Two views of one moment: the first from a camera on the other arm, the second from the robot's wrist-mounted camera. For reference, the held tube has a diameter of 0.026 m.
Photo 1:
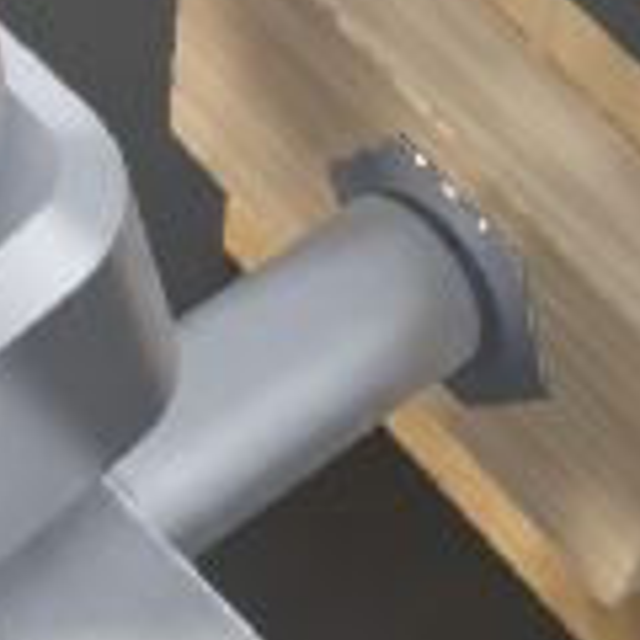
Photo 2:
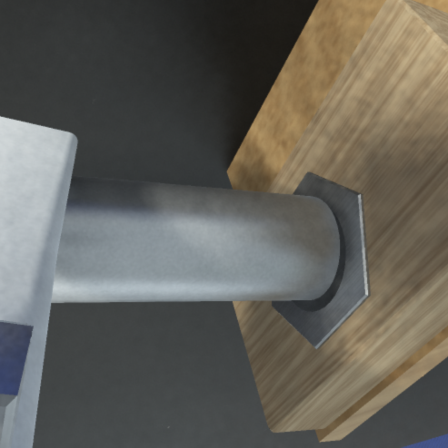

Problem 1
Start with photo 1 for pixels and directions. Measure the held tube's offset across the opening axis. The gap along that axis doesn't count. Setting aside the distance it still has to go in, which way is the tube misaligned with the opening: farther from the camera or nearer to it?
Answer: Farther
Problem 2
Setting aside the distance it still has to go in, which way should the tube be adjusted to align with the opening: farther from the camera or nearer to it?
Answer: Nearer
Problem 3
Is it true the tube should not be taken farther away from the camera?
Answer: Yes
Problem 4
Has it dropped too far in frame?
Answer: No
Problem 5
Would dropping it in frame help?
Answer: Yes
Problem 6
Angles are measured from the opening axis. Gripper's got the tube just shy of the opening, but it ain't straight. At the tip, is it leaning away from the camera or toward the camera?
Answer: Away
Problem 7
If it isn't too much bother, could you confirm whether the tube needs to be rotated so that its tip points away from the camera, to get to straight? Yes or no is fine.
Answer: No
